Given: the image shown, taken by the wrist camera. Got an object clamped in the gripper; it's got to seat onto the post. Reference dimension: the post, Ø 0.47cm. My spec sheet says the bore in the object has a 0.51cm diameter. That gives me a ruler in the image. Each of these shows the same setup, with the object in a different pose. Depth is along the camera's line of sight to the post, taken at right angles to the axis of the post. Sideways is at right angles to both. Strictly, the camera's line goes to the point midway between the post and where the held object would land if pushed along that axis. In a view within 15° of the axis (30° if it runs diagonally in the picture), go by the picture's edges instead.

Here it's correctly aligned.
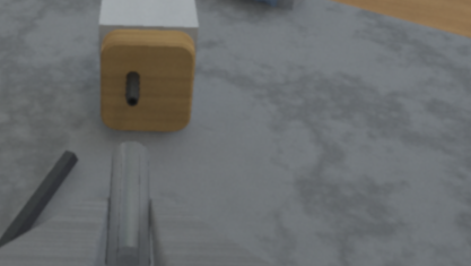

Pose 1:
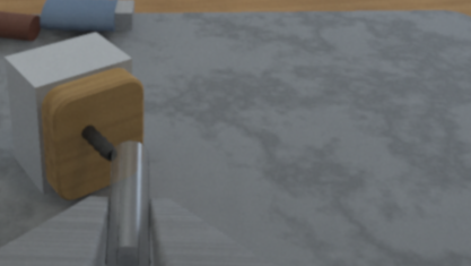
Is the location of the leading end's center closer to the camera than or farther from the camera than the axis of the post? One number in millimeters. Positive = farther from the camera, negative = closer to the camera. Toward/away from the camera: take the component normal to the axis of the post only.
+2
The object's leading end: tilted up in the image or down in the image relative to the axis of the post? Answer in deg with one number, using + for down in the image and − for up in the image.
-30
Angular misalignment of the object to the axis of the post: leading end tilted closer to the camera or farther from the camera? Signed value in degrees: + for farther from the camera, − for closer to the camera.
+17
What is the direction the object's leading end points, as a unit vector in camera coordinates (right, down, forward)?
[0.02, -0.50, 0.87]
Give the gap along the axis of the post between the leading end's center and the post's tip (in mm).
3 mm

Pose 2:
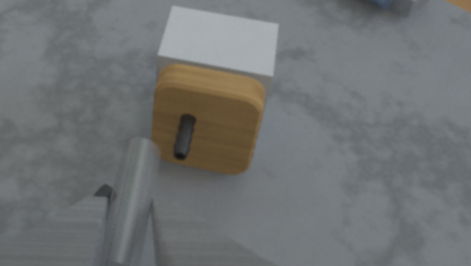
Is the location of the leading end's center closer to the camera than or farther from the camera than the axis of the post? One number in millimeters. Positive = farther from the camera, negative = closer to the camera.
-1
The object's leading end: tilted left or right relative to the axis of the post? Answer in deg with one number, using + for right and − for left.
-3
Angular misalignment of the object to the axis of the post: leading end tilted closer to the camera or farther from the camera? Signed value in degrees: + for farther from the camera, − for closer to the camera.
+1
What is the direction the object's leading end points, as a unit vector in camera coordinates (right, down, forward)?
[0.18, -0.65, 0.74]
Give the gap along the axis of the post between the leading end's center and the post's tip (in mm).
2 mm

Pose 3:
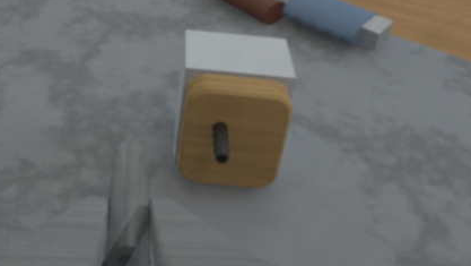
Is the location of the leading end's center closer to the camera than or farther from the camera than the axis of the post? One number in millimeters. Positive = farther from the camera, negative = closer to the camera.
-3
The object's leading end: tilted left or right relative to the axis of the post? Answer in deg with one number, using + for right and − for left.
-4
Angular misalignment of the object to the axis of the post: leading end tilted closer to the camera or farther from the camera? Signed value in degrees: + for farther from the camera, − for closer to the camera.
0
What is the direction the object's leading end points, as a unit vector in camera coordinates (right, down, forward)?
[0.02, -0.50, 0.87]
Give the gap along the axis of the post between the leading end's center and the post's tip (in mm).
3 mm

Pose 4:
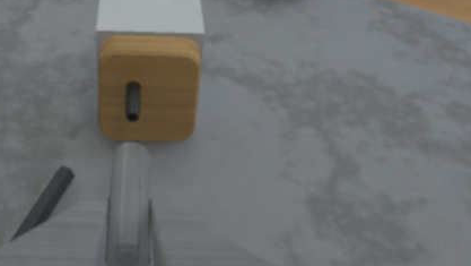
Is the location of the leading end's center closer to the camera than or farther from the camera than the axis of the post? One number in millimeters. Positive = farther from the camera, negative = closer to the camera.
+5
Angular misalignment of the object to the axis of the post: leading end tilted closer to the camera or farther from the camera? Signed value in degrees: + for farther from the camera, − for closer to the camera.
+6
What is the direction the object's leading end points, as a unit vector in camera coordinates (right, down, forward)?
[0.02, -0.47, 0.88]
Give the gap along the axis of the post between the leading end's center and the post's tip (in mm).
11 mm

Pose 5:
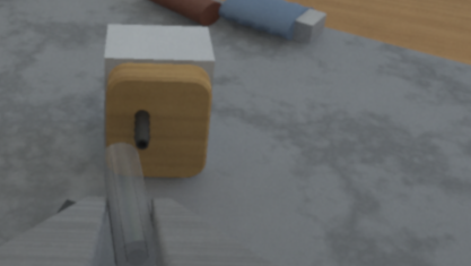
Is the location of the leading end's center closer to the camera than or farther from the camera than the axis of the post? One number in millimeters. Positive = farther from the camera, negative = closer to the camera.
+4
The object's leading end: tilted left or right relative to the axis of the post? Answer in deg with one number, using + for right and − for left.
-8
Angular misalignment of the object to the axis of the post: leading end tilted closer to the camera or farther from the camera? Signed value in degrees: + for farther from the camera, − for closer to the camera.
0
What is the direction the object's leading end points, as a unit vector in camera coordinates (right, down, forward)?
[-0.13, -0.45, 0.89]
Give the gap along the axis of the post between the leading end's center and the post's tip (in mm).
1 mm

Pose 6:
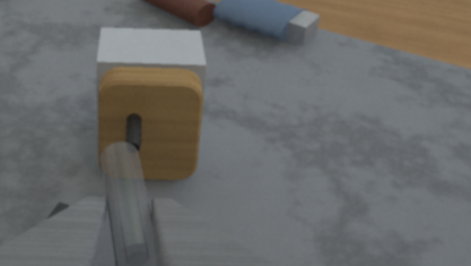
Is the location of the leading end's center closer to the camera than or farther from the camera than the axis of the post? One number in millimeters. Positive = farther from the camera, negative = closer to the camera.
+1
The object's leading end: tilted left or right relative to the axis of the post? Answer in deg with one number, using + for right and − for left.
-9
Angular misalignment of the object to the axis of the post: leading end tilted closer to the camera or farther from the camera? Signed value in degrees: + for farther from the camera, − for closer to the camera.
-1
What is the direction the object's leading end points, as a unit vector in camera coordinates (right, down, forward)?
[-0.13, -0.47, 0.87]
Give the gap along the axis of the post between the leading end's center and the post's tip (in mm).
2 mm
